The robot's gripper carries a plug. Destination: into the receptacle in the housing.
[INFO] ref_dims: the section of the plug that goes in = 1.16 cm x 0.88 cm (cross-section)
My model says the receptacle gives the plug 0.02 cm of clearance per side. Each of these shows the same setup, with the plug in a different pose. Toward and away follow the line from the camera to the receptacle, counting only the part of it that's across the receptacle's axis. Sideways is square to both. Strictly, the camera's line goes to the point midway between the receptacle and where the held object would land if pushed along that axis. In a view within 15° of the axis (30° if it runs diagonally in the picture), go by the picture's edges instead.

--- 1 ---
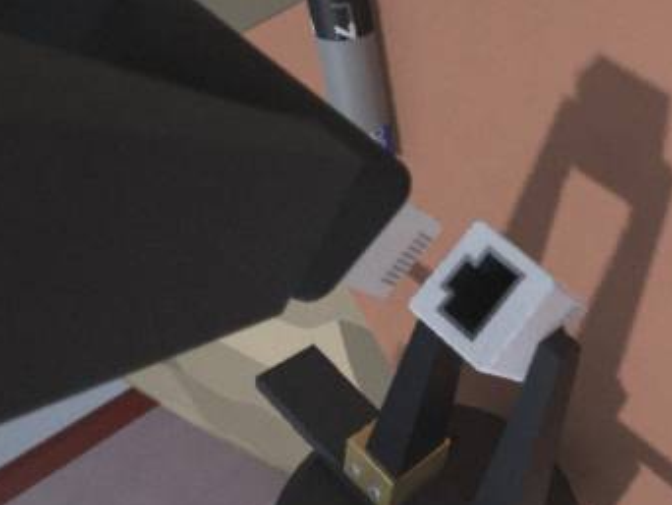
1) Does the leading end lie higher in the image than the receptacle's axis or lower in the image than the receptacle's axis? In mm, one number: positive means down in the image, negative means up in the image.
0.0
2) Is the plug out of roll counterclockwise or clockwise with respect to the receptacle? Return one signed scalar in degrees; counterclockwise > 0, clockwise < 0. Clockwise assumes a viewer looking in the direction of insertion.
0.0
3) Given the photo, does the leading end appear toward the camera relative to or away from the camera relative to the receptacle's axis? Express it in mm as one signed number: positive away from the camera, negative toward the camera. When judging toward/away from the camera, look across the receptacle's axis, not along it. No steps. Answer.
0.0
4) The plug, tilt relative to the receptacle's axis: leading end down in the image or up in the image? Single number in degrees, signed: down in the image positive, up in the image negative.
0.0

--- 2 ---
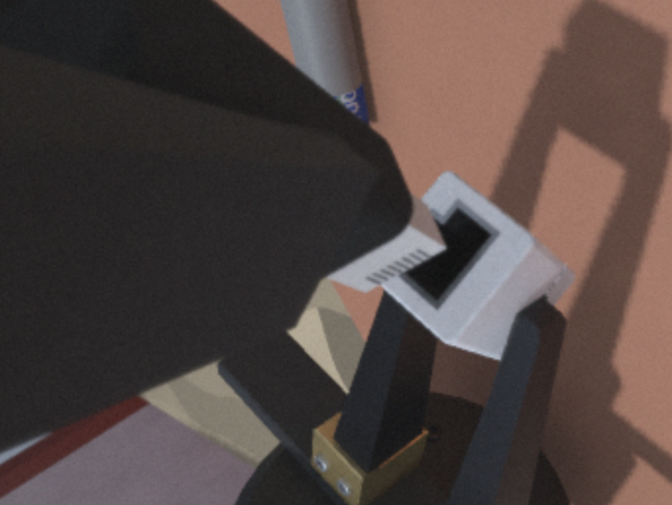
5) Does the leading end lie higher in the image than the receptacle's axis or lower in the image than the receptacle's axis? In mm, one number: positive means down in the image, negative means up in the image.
2.7
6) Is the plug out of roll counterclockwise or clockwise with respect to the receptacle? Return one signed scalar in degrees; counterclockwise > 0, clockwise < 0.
-24.0
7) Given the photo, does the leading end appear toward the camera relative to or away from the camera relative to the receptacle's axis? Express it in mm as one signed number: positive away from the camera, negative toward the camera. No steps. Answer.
0.5
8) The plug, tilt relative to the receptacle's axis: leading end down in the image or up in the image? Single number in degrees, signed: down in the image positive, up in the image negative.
0.0

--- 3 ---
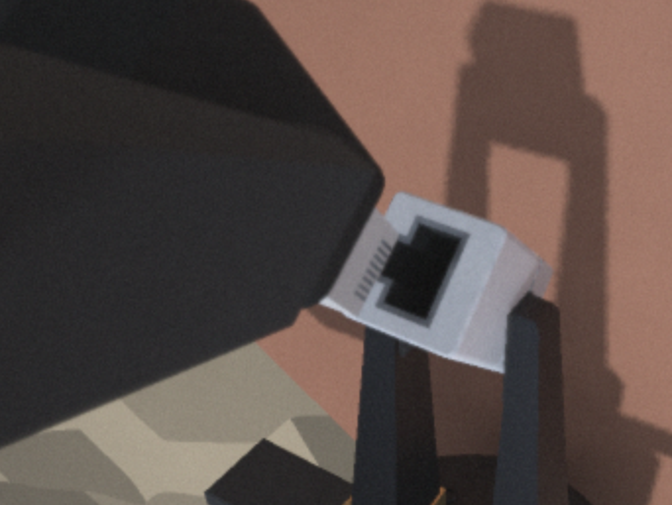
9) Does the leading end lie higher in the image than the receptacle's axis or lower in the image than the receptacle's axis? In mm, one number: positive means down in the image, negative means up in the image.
3.3
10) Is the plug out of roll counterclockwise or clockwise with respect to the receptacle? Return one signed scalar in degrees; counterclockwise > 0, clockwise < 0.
1.7
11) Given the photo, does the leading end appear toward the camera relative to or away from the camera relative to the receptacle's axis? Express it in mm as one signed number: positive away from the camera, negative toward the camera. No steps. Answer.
3.8
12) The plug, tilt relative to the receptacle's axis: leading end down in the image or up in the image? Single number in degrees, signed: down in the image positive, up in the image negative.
8.3

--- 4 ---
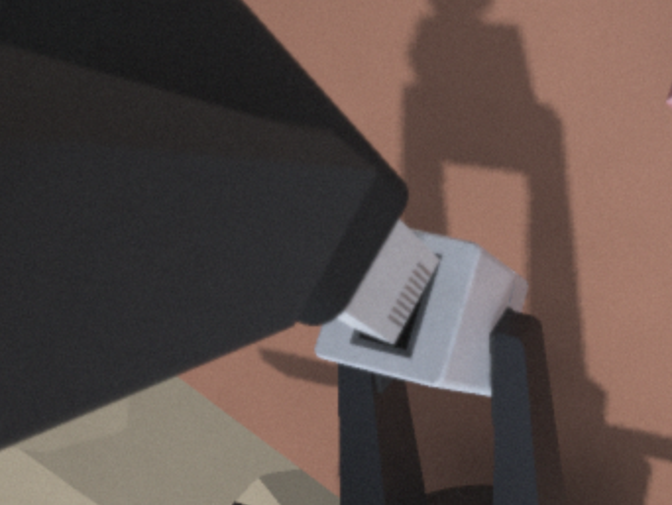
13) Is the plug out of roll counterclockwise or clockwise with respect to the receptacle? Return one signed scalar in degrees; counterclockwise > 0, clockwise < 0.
-7.8
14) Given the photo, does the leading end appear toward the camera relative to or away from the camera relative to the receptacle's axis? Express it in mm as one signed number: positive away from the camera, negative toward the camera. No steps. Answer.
-2.1
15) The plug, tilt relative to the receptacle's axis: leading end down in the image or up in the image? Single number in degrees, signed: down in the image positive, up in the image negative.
9.3

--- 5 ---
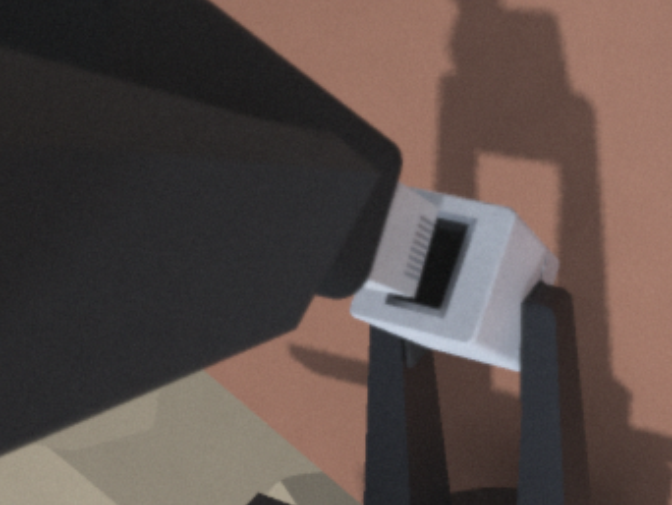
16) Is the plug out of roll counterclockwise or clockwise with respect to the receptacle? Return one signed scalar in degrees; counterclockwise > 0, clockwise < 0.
2.4
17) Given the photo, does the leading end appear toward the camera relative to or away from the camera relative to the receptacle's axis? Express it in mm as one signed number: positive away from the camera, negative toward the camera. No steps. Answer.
1.5
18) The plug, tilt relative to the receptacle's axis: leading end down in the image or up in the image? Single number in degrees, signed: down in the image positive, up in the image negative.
-3.6

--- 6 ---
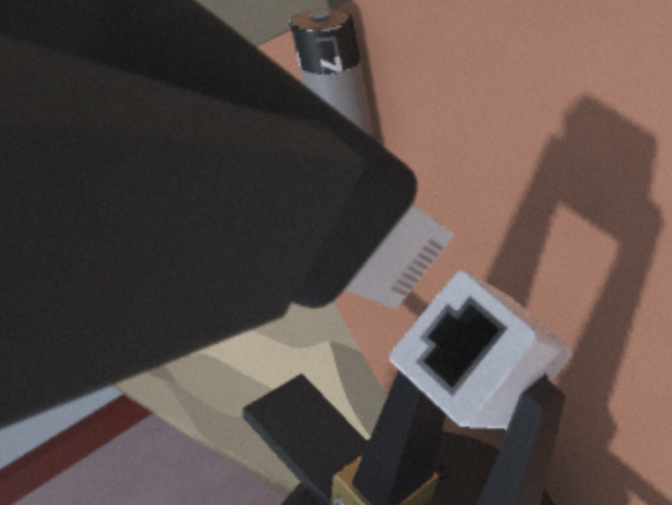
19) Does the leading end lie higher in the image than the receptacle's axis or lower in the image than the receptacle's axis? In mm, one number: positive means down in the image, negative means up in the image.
-8.4
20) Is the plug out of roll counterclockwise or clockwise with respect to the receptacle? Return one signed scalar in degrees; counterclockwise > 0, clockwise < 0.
1.4
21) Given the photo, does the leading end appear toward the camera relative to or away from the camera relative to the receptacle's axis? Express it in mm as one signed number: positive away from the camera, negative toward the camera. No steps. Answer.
-1.4
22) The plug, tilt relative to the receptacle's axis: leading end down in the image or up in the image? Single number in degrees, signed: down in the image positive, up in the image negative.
0.9

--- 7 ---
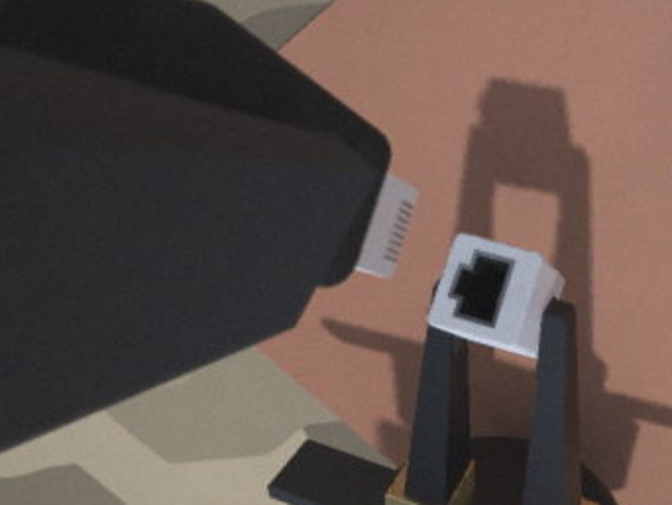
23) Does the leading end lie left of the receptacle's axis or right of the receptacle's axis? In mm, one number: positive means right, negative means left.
1.5
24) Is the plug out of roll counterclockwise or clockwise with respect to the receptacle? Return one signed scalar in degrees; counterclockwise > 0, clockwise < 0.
0.6
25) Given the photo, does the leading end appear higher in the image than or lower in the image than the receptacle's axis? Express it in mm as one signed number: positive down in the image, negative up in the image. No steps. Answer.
1.6
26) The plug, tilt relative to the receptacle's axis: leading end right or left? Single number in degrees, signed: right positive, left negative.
0.9

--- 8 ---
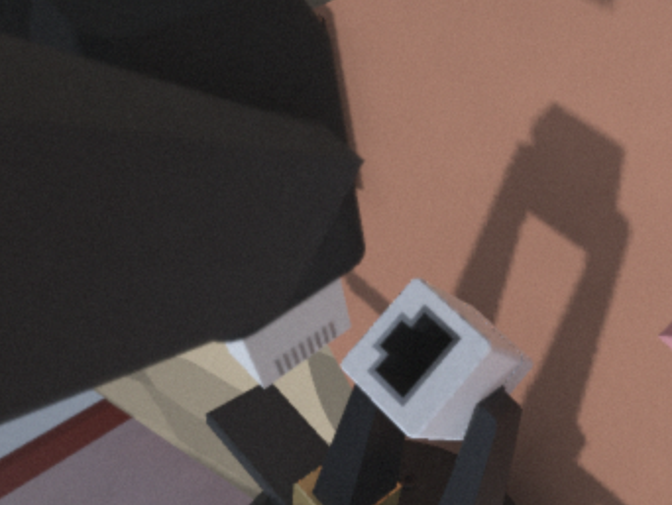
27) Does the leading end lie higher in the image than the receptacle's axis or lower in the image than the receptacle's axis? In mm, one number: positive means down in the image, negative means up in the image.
2.5
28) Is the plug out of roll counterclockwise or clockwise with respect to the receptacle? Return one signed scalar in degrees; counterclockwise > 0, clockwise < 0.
0.8
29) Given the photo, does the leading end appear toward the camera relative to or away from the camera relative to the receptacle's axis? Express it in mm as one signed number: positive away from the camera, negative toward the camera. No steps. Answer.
0.3
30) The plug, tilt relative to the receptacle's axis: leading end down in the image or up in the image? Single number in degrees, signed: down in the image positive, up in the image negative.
26.8
